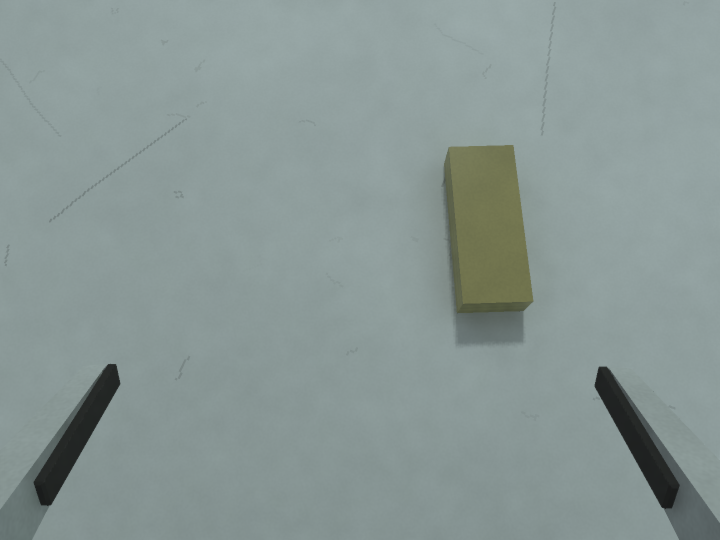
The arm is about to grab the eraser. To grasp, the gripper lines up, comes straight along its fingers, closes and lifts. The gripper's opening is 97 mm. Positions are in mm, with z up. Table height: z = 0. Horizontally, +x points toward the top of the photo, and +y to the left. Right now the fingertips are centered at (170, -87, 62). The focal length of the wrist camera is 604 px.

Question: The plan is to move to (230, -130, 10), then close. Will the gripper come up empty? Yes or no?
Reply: No

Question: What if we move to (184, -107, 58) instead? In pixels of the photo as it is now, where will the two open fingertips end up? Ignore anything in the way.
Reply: (226, 308) and (671, 311)
